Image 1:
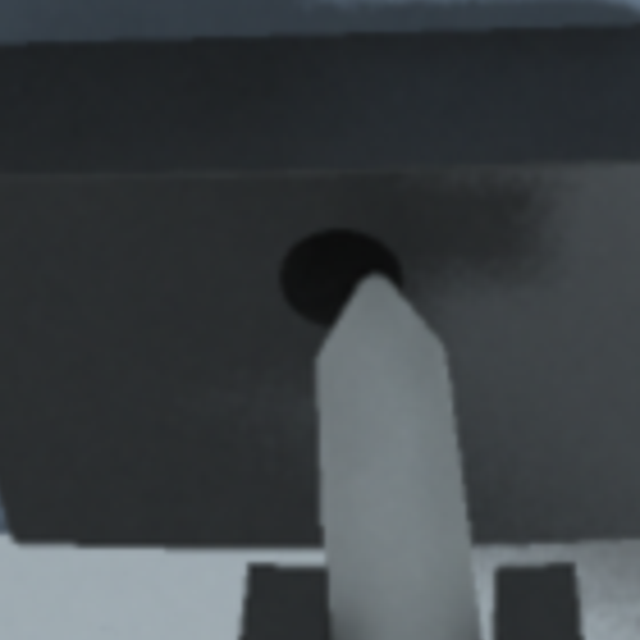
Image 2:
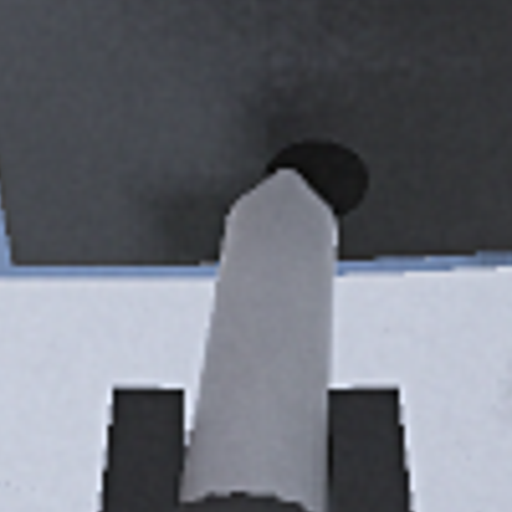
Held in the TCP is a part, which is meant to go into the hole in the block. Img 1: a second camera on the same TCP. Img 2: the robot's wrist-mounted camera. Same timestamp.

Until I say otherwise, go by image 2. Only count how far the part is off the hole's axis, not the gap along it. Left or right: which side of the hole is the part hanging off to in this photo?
left
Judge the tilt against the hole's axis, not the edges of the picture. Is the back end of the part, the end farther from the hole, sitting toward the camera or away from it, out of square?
Toward the camera
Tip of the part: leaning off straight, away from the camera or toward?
Away
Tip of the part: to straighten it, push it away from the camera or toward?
Toward
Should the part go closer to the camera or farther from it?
Farther
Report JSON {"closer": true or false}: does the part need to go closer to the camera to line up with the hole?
{"closer": false}
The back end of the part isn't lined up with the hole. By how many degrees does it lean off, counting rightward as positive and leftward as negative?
-3.9°
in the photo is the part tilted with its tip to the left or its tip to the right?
right
